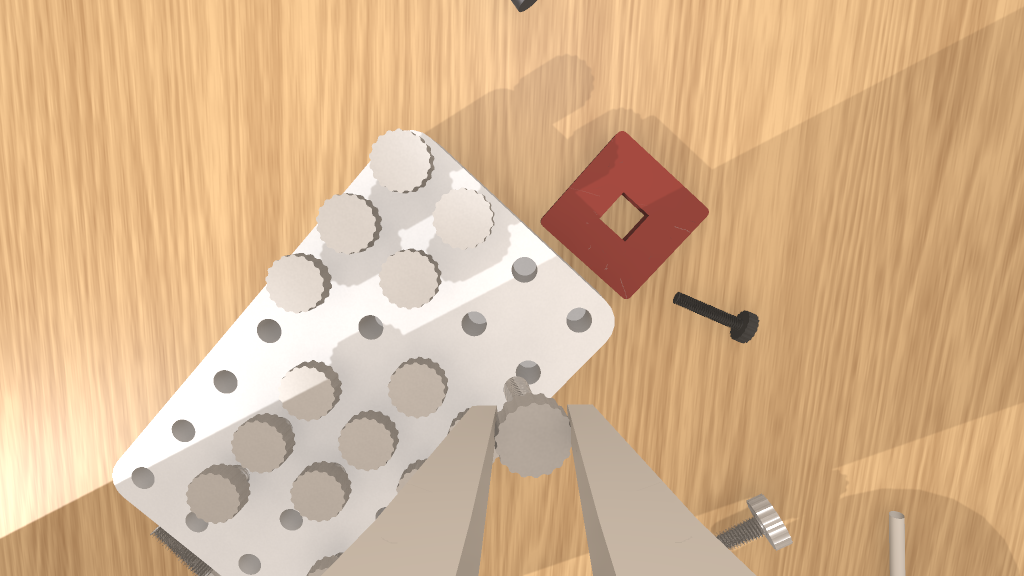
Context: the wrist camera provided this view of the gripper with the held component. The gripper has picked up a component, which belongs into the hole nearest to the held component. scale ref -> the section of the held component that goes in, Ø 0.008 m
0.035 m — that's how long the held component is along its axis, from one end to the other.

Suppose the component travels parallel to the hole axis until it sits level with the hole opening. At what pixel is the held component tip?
[517, 363]

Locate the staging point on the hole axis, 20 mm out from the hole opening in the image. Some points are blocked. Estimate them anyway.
[528, 392]

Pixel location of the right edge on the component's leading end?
[528, 387]

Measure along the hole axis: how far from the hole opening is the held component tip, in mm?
25.2 mm

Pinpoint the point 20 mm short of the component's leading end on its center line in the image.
[525, 415]

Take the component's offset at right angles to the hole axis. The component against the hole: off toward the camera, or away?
toward the camera

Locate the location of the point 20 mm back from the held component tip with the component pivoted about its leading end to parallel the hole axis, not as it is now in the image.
[514, 414]

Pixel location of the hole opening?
[528, 372]

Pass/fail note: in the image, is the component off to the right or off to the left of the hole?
Off to the left

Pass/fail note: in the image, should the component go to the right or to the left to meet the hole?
To the right

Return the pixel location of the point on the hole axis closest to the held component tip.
[528, 398]

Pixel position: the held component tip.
[516, 388]

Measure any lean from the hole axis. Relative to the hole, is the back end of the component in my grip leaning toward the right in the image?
Yes

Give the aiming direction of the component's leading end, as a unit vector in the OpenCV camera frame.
[-0.12, -0.17, 0.98]

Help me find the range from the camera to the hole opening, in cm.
18.0 cm
